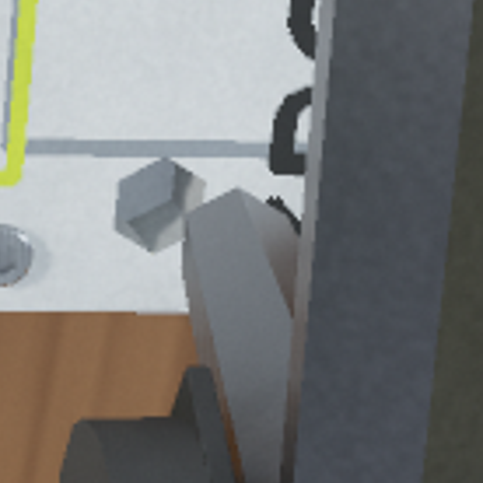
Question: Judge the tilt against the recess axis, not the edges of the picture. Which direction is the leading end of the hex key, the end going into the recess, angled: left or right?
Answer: right
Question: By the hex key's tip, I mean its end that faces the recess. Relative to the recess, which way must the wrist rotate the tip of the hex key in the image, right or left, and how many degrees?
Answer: Left, 13 degrees
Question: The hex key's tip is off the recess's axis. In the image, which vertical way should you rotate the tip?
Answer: Up
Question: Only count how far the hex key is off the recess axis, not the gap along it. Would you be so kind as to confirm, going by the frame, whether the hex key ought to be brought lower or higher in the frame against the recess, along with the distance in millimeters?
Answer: Lower, 4.2 mm
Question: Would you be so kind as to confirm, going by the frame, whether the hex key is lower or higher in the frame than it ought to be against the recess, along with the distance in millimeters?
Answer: Higher, 4.2 mm
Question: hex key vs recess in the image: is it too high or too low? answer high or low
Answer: high
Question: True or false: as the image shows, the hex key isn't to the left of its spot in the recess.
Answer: False
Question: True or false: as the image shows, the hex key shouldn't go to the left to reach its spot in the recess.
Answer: True
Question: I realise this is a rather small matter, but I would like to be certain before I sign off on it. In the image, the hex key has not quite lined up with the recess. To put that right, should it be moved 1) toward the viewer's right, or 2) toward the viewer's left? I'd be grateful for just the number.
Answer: 1
